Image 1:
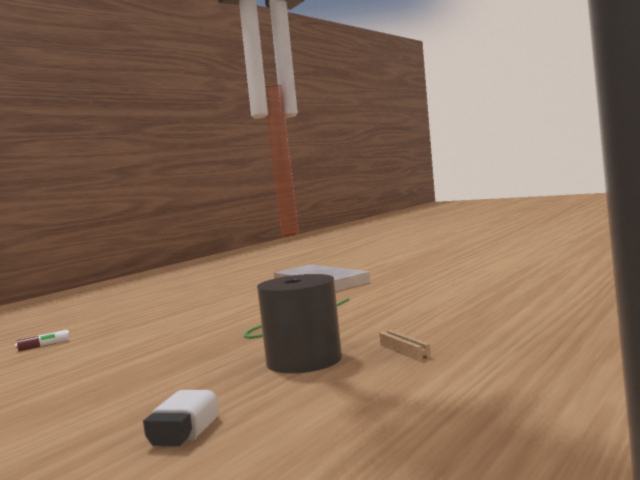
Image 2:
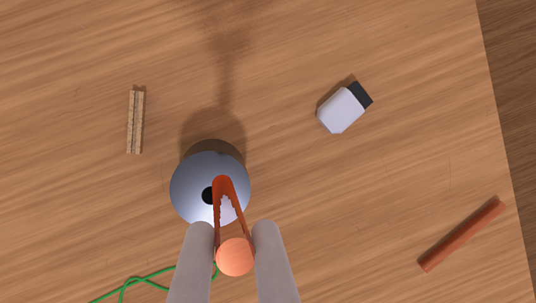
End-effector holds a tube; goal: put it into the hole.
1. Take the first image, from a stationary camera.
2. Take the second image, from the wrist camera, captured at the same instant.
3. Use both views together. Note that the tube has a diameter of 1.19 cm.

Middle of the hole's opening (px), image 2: (211, 195)
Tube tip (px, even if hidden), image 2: (222, 184)
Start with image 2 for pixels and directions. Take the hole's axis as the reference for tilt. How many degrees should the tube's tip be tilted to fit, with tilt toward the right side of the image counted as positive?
2°
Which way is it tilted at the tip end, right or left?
left
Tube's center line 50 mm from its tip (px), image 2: (226, 209)
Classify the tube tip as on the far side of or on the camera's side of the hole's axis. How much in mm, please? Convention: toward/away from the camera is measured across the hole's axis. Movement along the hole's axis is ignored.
Camera's side, 18.6 mm
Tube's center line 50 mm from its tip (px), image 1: (281, 161)
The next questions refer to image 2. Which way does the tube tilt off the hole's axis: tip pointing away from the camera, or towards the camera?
Away
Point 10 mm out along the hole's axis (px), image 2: (210, 200)
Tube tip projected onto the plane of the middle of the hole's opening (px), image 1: (295, 286)
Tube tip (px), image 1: (290, 234)
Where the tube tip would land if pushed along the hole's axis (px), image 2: (222, 170)
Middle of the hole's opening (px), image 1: (292, 281)
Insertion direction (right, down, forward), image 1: [0.10, 0.99, 0.12]
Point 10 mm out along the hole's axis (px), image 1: (290, 267)
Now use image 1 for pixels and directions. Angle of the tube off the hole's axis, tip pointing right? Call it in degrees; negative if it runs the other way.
1
